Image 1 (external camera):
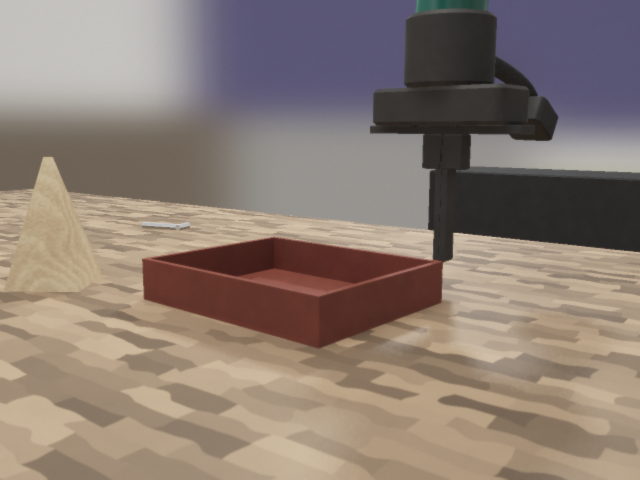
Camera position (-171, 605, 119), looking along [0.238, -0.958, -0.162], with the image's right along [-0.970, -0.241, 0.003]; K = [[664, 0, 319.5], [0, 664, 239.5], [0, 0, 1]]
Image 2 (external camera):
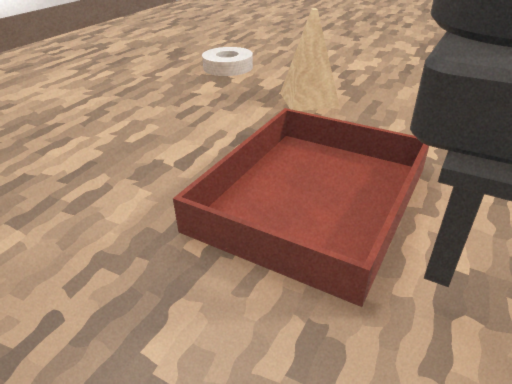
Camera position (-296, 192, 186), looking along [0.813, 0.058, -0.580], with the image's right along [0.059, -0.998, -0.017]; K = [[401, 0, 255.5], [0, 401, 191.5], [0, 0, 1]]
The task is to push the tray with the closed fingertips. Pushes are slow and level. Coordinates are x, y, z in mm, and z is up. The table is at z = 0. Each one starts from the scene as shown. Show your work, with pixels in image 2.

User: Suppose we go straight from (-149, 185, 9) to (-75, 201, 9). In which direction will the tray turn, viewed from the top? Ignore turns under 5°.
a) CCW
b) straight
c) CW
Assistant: Center of mass: (313, 189)
Path: (290, 299) to (266, 214)
Looking along the push, its line passes 41 mm left of the center of mass.
Pushing on the left turns it clockwise.
Answer: c

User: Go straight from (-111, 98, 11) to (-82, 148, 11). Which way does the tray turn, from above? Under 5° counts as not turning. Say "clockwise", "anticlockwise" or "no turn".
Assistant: Center of mass: (313, 189)
Path: (431, 252) to (343, 220)
Looking along the push, its line passes 26 mm left of the center of mass.
Pushing on the left turns it clockwise.
Answer: clockwise

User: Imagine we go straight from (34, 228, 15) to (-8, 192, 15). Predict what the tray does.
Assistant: Center of mass: (313, 189)
Path: (241, 135) to (279, 159)
Looking along the push, its line passes 3 mm left of the center of mass.
That leaves almost no lever to turn it.
Answer: It slides along with almost no turn.

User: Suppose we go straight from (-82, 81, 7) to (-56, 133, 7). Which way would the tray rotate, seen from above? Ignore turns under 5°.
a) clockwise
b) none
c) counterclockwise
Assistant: Center of mass: (313, 189)
Path: (444, 228) to (359, 203)
Looking along the push, its line passes 2 mm right of the center of mass.
That leaves almost no lever to turn it.
Answer: b

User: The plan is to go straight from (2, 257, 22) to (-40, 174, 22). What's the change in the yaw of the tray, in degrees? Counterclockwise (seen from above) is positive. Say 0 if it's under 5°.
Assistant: Center of mass: (313, 189)
Path: (203, 144) to (303, 172)
Looking along the push, its line passes 2 mm right of the center of mass.
That leaves almost no lever to turn it.
Answer: 0

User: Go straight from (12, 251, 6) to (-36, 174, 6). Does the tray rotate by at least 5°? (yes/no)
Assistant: Center of mass: (313, 189)
Path: (214, 154) to (302, 187)
Looking along the push, its line passes 1 mm left of the center of mass.
That leaves almost no lever to turn it.
Answer: no
